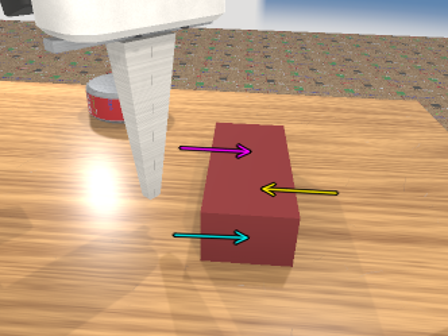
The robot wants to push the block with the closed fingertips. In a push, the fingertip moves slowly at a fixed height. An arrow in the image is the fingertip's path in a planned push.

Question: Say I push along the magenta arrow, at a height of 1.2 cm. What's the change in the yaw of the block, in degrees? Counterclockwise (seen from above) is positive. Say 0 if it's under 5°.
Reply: -21

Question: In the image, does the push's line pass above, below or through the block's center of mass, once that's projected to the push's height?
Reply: Above it

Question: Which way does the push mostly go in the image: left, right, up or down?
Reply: right

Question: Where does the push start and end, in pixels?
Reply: From [180, 148] to [248, 151]
